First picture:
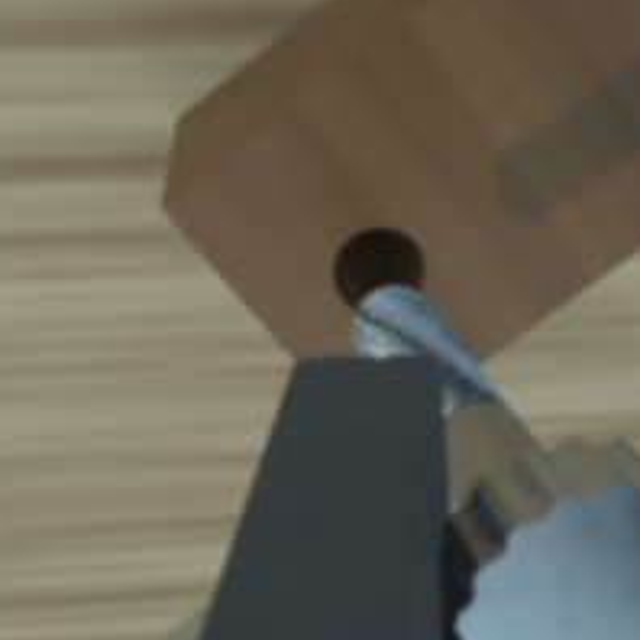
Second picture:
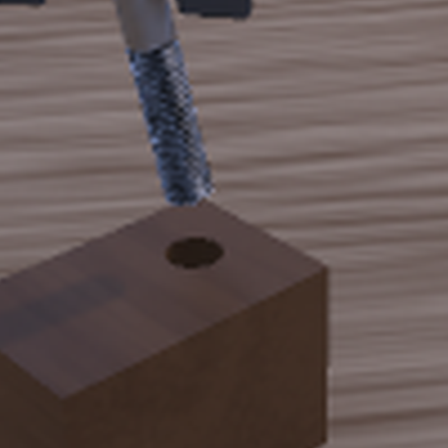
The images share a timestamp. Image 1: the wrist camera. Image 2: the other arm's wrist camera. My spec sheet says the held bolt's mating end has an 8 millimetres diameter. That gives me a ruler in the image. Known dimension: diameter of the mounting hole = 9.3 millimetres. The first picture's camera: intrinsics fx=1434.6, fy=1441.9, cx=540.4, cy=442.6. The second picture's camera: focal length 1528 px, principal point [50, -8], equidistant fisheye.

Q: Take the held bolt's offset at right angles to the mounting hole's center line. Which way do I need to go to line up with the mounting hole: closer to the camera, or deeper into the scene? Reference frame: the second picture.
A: Closer to the camera.
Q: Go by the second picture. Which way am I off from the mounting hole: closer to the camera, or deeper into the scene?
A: Deeper into the scene.
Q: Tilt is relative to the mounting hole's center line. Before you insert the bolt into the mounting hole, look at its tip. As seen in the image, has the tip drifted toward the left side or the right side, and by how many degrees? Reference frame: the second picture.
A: The right side, 10 degrees
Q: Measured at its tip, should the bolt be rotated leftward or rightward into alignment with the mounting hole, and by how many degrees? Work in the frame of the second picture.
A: Leftward, 10°
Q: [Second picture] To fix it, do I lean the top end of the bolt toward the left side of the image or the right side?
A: Right side
